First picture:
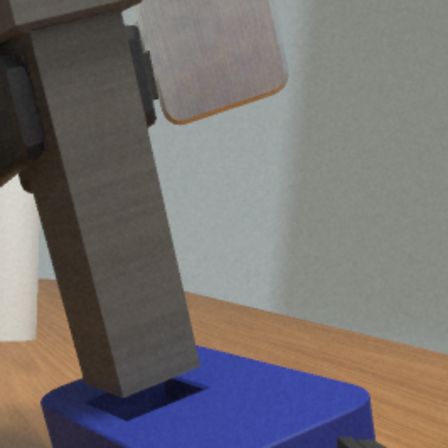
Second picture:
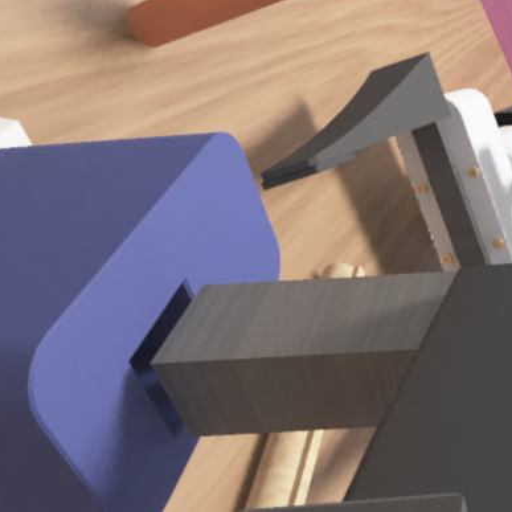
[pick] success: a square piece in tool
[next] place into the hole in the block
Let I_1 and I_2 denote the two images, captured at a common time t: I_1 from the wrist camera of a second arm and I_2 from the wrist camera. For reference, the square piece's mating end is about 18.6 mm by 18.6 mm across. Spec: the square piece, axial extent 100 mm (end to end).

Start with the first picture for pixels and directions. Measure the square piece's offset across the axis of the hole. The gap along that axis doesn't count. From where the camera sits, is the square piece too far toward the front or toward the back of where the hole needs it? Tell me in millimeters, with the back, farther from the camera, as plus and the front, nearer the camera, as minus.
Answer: +1.8 mm

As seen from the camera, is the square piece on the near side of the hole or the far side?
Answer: far
